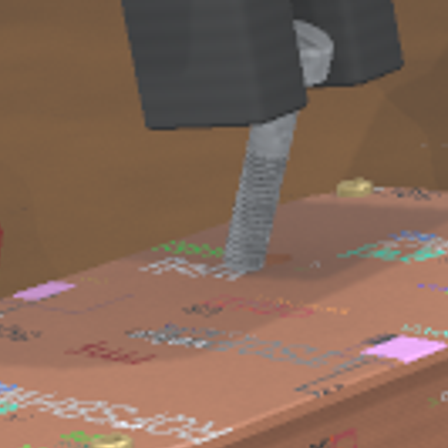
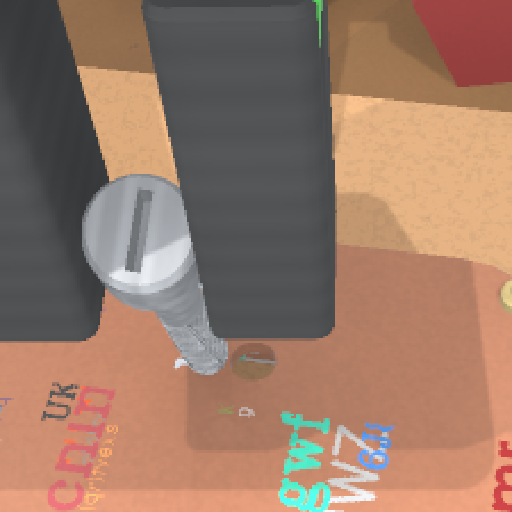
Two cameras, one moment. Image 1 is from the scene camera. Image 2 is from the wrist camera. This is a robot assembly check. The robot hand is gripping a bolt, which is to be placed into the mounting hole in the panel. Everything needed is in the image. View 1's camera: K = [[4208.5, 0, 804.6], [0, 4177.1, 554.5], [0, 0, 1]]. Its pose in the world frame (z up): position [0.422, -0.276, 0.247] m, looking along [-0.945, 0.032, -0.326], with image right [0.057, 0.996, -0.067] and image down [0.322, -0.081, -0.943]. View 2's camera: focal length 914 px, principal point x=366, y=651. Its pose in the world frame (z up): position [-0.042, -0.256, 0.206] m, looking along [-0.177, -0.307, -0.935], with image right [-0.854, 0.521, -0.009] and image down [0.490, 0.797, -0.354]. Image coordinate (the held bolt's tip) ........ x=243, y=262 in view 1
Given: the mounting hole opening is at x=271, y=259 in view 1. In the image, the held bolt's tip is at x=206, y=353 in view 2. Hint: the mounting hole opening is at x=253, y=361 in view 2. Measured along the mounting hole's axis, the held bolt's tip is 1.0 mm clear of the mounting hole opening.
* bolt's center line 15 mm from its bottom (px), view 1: x=268, y=149
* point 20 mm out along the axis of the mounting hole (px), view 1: x=252, y=95
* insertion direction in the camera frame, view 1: [0.07, 0.94, 0.33]
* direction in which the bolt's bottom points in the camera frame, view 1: [-0.26, 0.85, 0.47]
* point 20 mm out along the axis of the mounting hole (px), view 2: x=226, y=218
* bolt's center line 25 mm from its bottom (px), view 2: x=153, y=257
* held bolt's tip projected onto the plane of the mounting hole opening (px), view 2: x=208, y=359
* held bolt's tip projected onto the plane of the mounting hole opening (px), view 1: x=243, y=270
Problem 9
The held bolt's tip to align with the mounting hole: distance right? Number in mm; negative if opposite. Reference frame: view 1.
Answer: 3.3
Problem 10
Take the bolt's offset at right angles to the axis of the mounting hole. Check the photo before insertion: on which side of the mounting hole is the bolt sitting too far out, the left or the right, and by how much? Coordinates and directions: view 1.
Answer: The left, 3.3 mm
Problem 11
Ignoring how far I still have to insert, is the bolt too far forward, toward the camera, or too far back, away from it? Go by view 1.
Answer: It's too far forward.
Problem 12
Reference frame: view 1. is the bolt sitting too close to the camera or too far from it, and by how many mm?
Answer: too close to the camera, 3.9 mm
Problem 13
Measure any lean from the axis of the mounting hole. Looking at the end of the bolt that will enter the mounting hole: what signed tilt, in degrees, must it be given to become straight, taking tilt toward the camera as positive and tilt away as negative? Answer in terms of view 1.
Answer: 12.7°
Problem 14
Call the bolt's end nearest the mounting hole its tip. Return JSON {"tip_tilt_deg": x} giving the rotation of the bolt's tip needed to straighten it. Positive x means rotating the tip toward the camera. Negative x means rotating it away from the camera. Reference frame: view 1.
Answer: {"tip_tilt_deg": 12.7}
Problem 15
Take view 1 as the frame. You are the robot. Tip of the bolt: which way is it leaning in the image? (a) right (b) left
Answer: b
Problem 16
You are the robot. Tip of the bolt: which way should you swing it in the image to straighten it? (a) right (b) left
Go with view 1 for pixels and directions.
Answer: a
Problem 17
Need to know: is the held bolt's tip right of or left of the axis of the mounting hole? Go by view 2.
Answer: left
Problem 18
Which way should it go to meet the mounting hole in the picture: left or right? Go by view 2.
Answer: Right
